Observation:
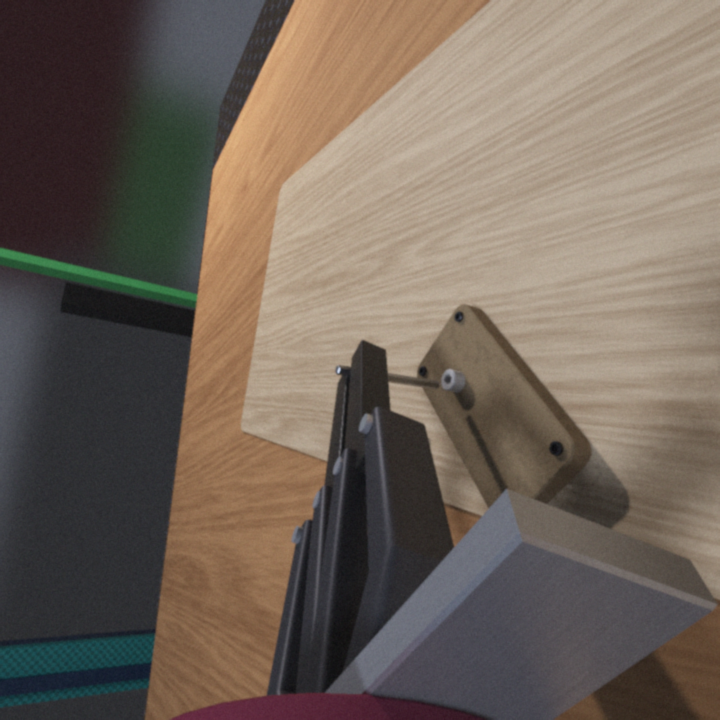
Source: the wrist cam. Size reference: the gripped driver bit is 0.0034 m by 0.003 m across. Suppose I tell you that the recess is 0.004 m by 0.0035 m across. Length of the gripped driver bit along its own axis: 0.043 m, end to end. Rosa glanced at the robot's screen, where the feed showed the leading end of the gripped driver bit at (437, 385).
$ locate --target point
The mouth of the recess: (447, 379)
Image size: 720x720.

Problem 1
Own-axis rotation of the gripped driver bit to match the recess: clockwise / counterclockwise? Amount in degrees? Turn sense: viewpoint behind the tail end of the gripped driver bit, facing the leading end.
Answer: Unclear from this view: somewhere between 30° clockwise and 10° counterclockwise. I'd look again from closer, or from another side.
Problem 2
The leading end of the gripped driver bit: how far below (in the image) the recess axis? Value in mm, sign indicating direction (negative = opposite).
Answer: 3
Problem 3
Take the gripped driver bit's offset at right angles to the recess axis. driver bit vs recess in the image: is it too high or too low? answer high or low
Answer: low
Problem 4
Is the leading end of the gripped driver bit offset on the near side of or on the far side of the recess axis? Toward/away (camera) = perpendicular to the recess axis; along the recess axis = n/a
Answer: Far side
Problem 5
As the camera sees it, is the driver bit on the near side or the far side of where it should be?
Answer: the far side
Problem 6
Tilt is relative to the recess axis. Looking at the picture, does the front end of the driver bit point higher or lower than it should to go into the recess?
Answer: higher
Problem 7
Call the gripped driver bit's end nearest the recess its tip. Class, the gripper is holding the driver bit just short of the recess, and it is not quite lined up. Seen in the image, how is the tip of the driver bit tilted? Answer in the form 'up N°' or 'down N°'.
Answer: up 2°
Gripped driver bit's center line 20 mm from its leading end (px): (393, 378)
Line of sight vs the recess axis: 51°
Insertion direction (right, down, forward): [0.86, 0.17, 0.49]
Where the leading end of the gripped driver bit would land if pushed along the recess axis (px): (442, 386)
